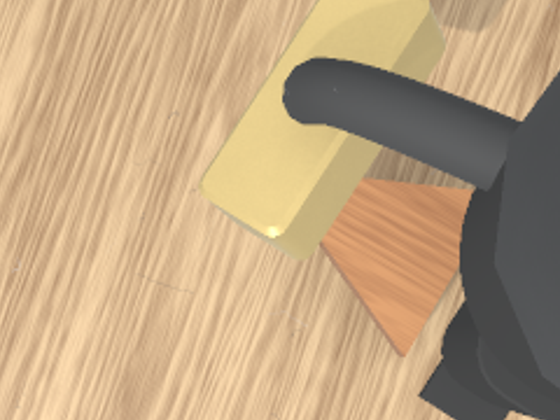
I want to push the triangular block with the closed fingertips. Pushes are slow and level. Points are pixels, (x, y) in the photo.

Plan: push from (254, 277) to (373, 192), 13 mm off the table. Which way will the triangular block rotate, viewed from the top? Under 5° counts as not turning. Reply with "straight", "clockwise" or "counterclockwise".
clockwise
